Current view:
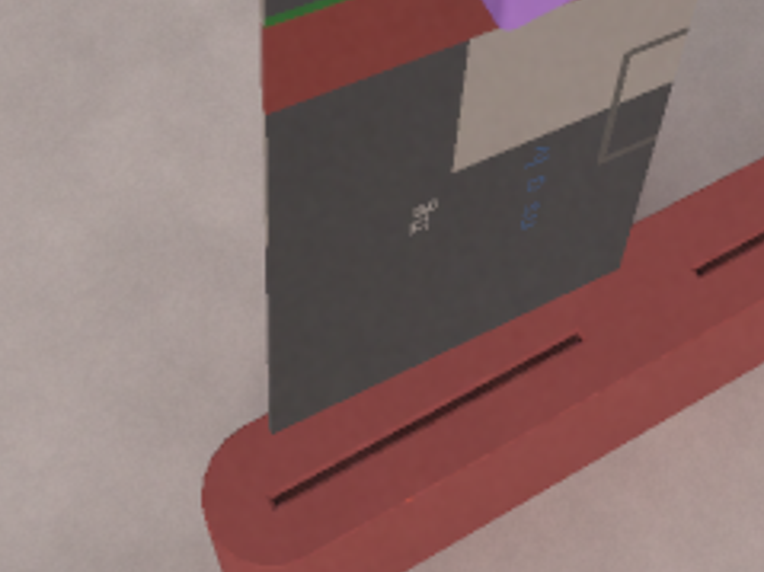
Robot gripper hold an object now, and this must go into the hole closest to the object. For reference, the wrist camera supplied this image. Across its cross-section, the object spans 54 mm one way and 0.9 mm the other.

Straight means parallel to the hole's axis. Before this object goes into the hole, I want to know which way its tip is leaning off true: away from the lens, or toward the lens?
Toward the lens
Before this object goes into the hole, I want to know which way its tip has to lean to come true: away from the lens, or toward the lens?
Away from the lens
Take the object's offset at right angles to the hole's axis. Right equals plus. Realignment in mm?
-1 mm
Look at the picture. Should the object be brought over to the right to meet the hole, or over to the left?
left
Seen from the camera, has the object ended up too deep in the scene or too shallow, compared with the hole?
Too shallow
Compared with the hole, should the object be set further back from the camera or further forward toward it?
Further back
